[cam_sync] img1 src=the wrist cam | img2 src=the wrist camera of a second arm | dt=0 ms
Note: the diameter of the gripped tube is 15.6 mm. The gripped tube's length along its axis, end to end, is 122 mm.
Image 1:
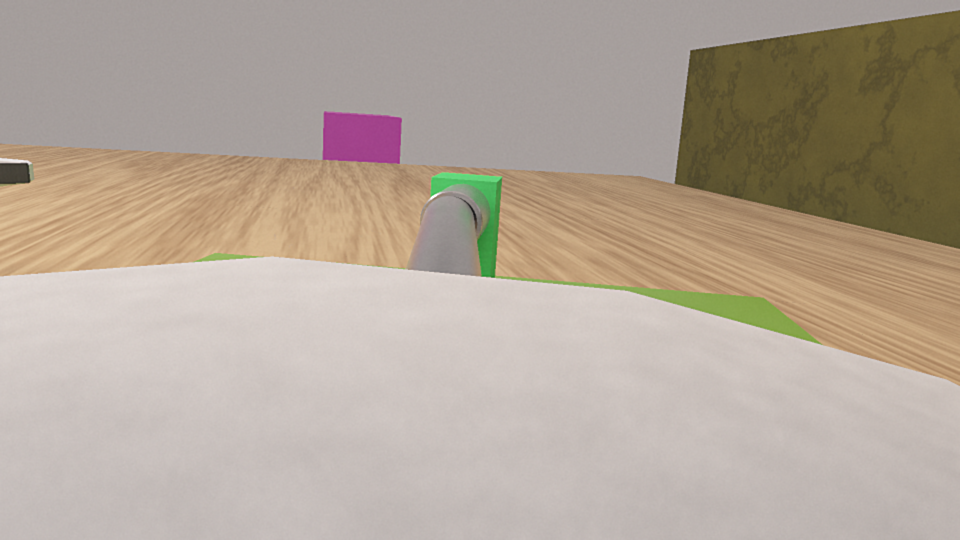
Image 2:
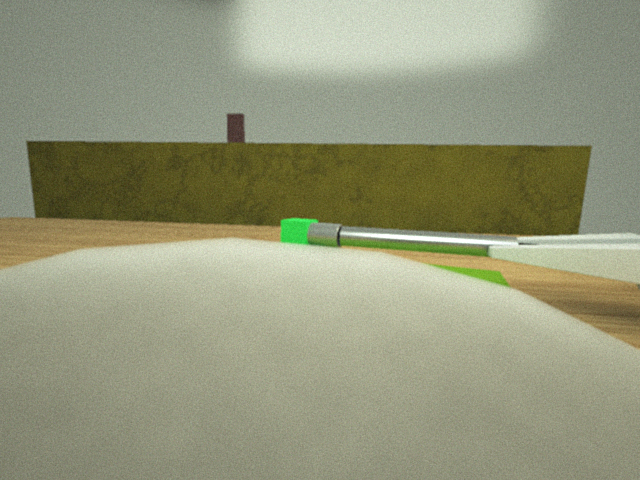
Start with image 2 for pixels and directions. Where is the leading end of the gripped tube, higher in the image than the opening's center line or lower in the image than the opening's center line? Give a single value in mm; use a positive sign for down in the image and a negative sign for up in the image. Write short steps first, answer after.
Tip at [341, 236], opening at [340, 236]
Gap along the axis ≈ 1.2 mm
Pushed straight in, it lands at [340, 235]
Its miss has a component of 0.5 px up in the image
Scale that way ≈ 1.25 px/mm
Offset = 0.5 / 1.25 = 0.4 mm
So: -0.4

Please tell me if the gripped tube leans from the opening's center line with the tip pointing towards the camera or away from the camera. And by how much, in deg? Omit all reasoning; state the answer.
8 degrees towards
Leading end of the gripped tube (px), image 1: [448, 221]
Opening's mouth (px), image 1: [451, 222]
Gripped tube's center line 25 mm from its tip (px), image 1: [447, 235]
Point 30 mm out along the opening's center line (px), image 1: [434, 238]
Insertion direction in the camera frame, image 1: [0.11, -0.19, 0.98]
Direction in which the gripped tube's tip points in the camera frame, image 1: [-0.03, -0.20, 0.98]
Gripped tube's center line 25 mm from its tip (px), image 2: [373, 238]
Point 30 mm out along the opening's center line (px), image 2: [377, 239]
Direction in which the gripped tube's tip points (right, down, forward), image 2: [-0.96, -0.07, 0.27]
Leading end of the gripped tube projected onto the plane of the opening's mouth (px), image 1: [449, 220]
